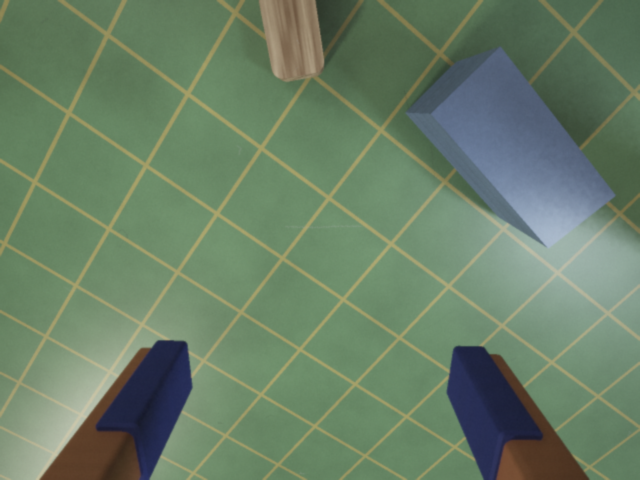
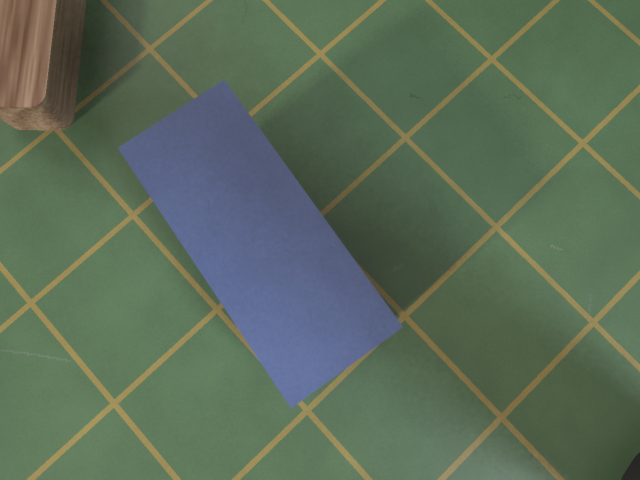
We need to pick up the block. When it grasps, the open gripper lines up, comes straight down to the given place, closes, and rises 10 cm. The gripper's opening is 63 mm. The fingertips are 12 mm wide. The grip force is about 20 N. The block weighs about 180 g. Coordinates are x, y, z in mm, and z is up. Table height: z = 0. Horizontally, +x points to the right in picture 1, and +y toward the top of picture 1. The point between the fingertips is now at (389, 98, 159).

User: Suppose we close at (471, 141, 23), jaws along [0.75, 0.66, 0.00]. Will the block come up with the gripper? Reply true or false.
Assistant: true
